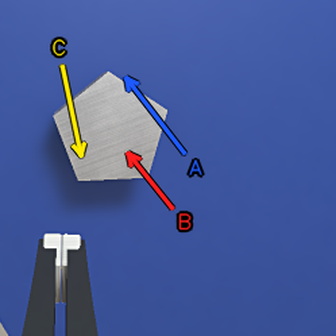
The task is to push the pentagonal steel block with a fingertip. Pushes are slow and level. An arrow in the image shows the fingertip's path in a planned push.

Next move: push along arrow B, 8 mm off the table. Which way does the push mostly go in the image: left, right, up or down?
up

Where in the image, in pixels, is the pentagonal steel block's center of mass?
(108, 128)

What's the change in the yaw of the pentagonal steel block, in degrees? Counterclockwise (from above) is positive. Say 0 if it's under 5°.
0
